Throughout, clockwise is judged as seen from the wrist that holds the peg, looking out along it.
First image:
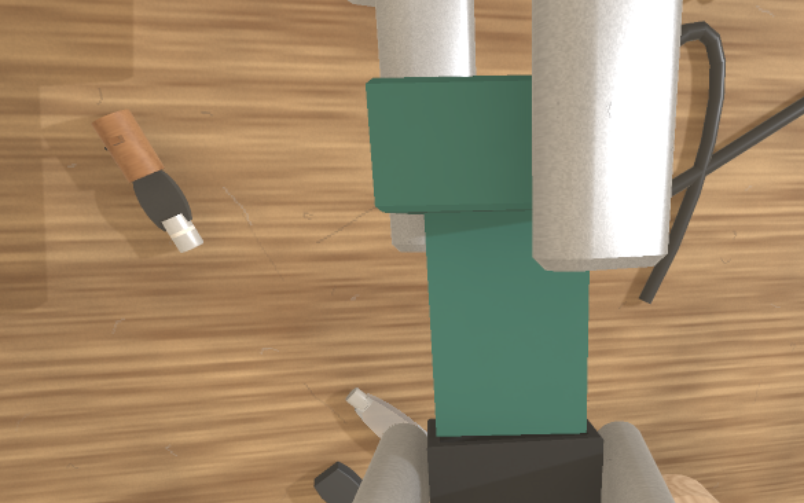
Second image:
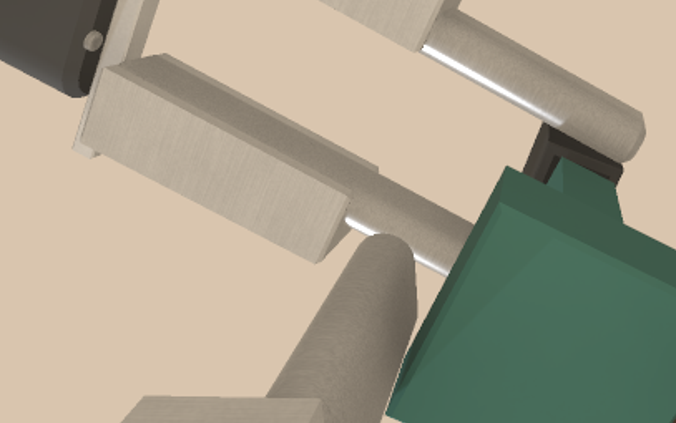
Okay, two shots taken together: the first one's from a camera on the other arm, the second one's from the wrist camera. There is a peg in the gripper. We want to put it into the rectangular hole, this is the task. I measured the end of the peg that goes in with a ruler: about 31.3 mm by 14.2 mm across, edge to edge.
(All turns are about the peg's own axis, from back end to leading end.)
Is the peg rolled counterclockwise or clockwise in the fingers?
clockwise
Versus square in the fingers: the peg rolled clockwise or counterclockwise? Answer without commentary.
clockwise
